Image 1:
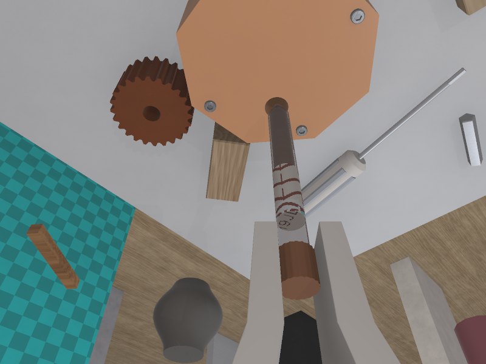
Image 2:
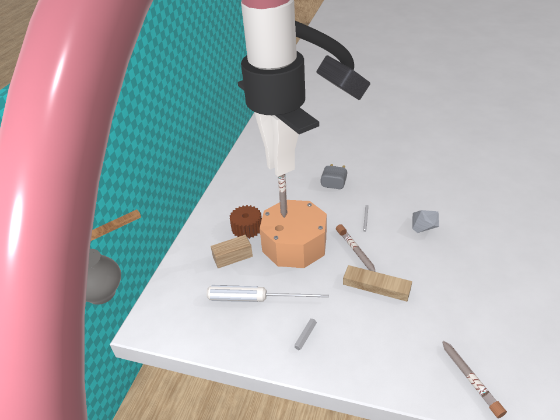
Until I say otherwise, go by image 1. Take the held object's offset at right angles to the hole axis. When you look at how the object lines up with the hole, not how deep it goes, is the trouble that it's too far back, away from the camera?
No

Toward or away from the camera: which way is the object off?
Toward the camera

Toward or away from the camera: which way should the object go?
Away from the camera
